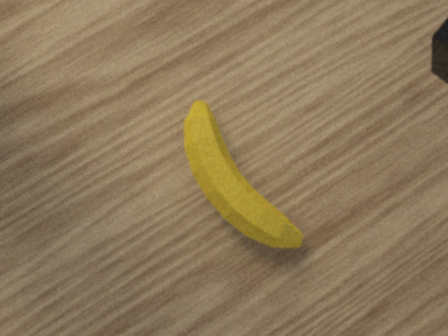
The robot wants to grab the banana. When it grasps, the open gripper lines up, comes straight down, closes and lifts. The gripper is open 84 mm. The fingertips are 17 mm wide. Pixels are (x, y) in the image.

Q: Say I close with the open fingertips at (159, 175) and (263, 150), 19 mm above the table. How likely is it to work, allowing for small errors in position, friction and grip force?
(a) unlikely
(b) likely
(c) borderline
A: c
